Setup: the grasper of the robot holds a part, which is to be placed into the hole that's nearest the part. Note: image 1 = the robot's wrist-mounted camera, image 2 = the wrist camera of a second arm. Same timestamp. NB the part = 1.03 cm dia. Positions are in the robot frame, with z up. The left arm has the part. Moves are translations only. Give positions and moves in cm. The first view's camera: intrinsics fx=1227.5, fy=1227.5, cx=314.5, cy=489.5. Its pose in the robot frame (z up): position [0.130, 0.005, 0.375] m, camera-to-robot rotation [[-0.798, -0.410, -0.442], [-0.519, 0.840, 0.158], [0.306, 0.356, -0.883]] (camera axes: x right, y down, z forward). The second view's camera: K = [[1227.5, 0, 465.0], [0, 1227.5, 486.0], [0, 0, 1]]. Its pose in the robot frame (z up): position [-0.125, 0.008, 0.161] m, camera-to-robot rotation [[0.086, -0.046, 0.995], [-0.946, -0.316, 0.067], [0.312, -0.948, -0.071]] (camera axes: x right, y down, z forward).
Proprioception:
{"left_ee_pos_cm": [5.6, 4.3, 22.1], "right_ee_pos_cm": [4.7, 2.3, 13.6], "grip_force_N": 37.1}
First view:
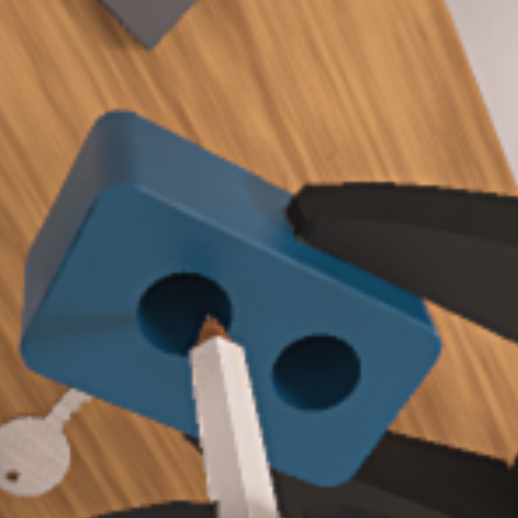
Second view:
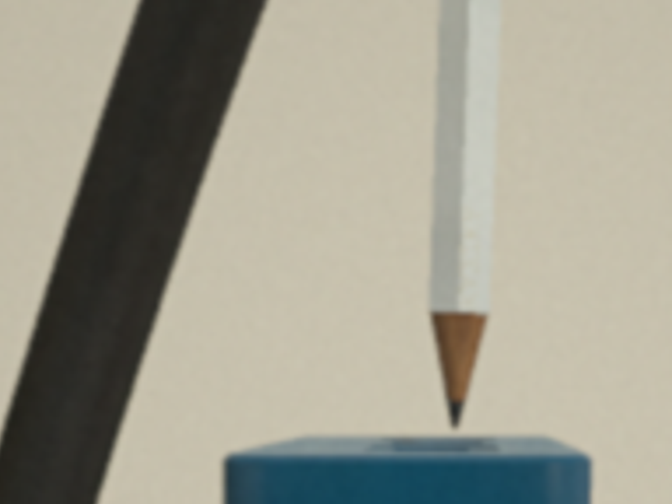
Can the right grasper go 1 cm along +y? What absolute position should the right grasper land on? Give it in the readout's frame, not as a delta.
[4.7, 3.3, 13.6]
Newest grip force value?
37.1 N
